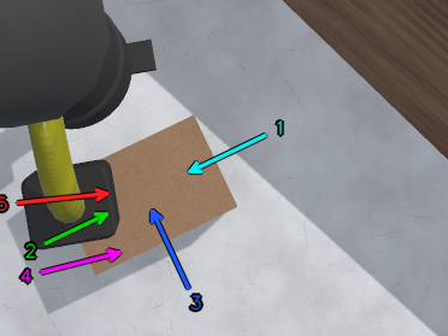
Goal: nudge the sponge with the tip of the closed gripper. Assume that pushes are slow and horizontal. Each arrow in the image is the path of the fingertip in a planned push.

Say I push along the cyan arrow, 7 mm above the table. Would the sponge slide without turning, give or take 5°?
Yes.

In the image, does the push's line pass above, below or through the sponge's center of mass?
Through it

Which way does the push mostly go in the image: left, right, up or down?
left
